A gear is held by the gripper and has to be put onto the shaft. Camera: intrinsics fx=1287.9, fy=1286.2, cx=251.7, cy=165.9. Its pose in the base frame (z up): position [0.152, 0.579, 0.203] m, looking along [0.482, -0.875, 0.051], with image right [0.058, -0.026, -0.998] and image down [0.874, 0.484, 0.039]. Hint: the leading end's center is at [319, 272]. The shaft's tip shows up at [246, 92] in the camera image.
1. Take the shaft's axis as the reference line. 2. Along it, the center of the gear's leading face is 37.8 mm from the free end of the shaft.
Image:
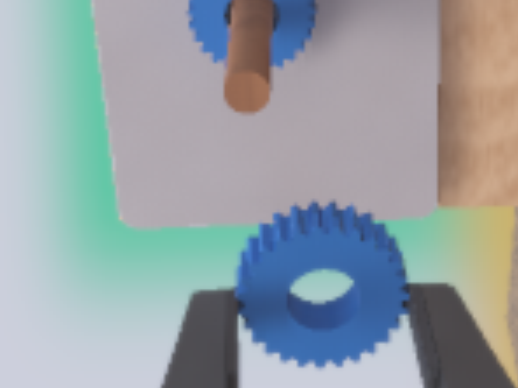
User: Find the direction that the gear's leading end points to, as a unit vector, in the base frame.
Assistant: [-0.01, -1.00, 0.05]
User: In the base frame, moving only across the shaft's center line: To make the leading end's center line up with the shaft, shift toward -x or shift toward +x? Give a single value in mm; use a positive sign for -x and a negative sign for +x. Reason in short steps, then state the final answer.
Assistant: Move to the right ≈ -11.9 mm, along [0.06, 0.00, -1.00]
Move away from the viewer ≈ -11.1 mm, along [1.00, 0.00, 0.06]
x: -11.9 × 0.06 + -11.1 × 1.0 = -11.8 mm
Answer: 11.8
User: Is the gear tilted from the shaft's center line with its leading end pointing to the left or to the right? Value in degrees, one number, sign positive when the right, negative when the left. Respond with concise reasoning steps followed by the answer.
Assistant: Leading end at [319, 272]
10 mm back along its center line: [325, 312]
If it were straight, that would be at [321, 312]
The difference has a component of 3.8 px to the right
At about 7.11 px/mm, that's 3.8 / 7.11 = 0.5 mm
Its rear end leans asin(0.5 / 10) = 3° that way, so its leading end points to the left
Answer: -3
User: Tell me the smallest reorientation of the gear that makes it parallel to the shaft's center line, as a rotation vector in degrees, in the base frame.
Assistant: [3, 0, 1]
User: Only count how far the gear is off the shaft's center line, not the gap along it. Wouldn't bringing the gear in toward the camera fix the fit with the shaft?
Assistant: Yes
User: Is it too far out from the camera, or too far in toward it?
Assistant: Too far out from the camera, 11.1 mm.
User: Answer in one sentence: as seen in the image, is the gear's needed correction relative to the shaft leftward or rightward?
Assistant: Its needed correction is leftward.
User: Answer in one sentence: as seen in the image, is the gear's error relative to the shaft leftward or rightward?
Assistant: Its error is rightward.
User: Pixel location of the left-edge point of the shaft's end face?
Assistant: [223, 92]
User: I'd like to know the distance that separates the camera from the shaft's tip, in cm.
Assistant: 21.8 cm
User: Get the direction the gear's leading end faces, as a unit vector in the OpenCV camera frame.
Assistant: [-0.03, -0.49, 0.87]
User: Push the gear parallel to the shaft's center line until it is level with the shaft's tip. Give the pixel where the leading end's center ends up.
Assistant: [315, 151]
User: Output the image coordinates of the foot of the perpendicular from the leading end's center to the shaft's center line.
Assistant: [239, 206]
